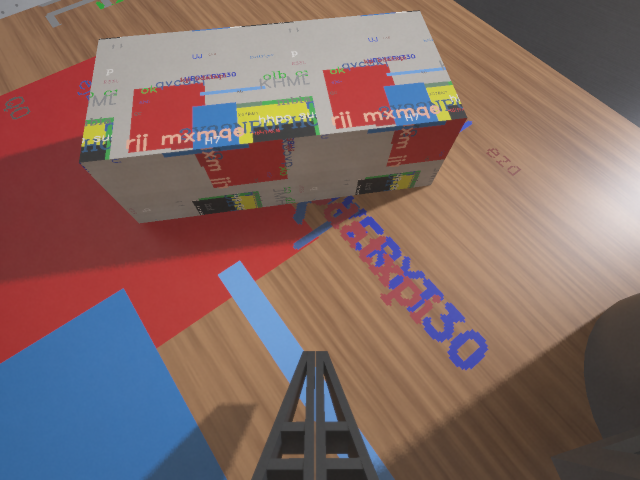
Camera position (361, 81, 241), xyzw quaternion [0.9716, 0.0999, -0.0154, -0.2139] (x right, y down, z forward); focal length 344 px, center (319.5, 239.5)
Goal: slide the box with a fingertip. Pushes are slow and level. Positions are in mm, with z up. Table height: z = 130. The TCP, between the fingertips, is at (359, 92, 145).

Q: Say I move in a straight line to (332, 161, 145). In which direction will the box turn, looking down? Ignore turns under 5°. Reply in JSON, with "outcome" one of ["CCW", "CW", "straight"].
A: {"outcome": "straight"}

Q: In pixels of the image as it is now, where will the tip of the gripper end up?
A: (282, 139)

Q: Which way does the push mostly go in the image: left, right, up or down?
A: up

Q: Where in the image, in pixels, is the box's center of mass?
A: (278, 117)

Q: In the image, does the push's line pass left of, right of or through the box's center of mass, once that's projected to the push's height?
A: Through it
